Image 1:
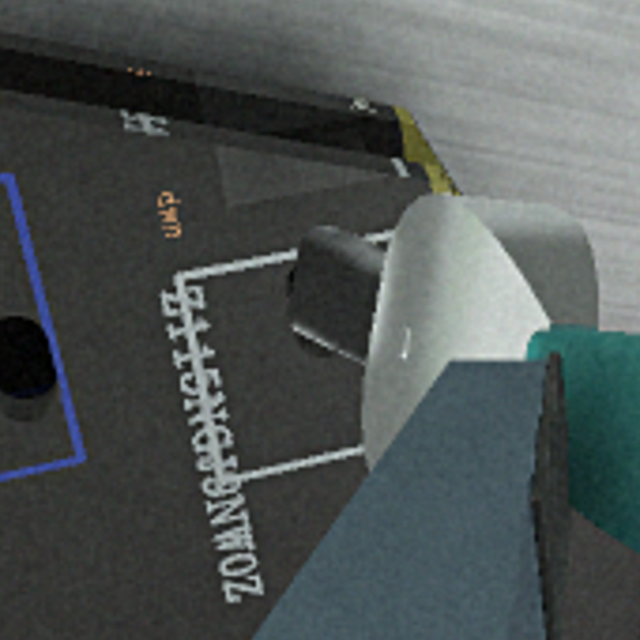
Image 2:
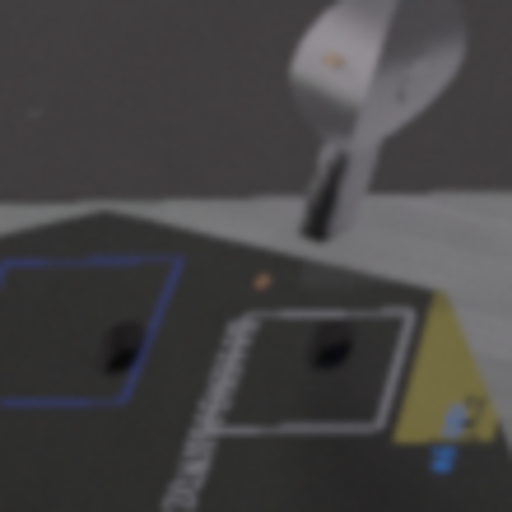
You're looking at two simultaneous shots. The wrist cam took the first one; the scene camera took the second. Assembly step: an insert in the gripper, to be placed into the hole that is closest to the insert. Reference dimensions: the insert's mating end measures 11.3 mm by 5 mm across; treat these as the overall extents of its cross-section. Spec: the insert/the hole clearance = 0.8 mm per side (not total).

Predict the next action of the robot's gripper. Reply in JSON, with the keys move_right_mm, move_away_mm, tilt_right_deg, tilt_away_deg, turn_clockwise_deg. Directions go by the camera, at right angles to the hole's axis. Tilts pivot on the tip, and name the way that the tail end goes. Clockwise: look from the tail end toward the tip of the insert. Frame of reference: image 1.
{"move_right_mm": -0.2, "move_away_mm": 10.7, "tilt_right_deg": -23, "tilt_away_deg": 6, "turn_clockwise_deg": -24}
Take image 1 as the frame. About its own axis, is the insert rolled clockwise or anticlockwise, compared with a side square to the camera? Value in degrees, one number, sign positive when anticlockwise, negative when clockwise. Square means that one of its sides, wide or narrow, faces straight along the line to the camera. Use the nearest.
17.8
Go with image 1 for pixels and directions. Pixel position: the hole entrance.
[322, 307]
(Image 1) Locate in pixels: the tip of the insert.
[314, 279]
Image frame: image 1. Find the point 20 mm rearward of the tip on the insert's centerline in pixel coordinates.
[424, 328]
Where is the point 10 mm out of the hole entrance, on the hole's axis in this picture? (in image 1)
[339, 354]
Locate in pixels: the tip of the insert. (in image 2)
[325, 228]
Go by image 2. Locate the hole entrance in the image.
[331, 343]
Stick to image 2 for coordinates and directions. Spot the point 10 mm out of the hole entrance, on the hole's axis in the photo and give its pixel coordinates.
[322, 284]
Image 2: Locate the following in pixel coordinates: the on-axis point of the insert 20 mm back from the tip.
[364, 107]
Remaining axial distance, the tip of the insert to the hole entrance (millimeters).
12.2 mm
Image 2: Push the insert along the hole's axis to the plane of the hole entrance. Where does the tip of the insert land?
[335, 299]
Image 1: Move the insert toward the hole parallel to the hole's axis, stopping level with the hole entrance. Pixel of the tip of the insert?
[294, 223]
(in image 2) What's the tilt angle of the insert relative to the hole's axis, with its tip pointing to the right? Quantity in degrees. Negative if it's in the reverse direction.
-23.5
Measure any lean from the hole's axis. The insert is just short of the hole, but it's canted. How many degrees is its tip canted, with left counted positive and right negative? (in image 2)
+23.5°
